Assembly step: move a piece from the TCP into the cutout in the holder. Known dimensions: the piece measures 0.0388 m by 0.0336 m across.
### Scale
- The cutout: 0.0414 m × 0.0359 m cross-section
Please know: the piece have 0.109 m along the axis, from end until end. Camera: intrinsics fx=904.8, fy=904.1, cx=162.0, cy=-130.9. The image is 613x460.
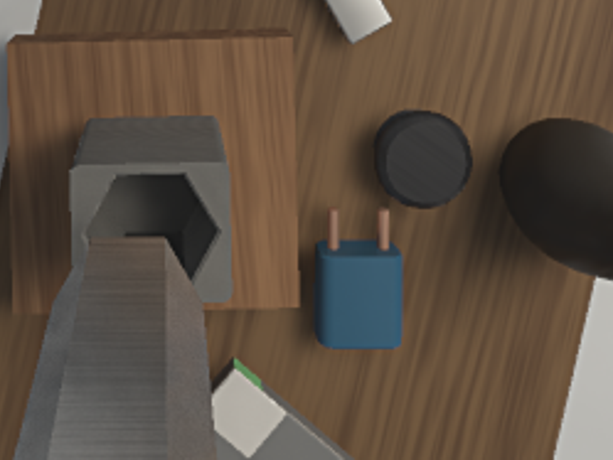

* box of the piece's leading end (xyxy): [57, 237, 198, 367]
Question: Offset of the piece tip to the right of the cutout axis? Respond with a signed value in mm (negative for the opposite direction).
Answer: -5.5
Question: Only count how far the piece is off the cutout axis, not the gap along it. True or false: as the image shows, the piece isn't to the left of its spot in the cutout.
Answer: False
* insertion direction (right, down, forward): [0.00, 0.00, 1.00]
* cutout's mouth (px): x=151, y=233
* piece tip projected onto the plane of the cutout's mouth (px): x=133, y=233
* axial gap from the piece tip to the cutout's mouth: 44.4 mm
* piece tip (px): x=127, y=302
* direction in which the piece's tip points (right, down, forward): [0.00, 0.00, 1.00]
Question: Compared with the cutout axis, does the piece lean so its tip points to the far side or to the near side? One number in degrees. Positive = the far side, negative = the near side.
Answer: 0.0
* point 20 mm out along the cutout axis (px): x=150, y=262
